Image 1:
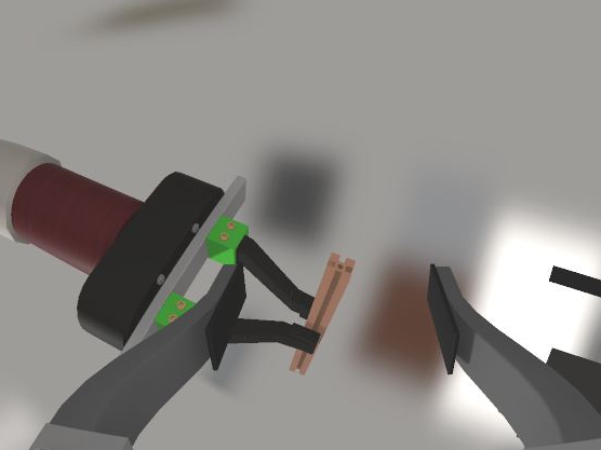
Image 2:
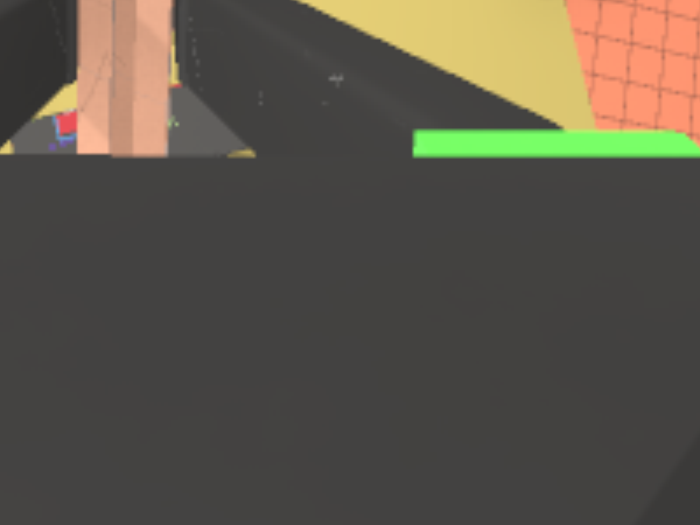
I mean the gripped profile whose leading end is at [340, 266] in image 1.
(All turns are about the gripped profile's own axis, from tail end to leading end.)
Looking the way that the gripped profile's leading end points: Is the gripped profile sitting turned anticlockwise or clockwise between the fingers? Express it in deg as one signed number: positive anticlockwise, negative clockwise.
-4
